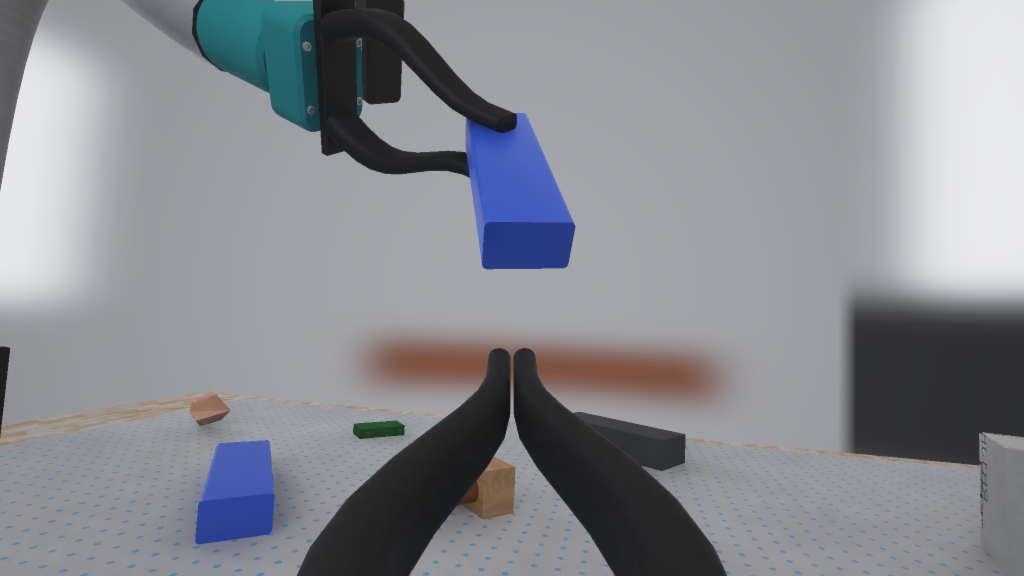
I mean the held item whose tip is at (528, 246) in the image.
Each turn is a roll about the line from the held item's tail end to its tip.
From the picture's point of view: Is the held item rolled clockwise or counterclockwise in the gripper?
counterclockwise
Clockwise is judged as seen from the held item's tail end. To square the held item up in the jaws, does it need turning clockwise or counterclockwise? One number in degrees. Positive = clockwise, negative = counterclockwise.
-6
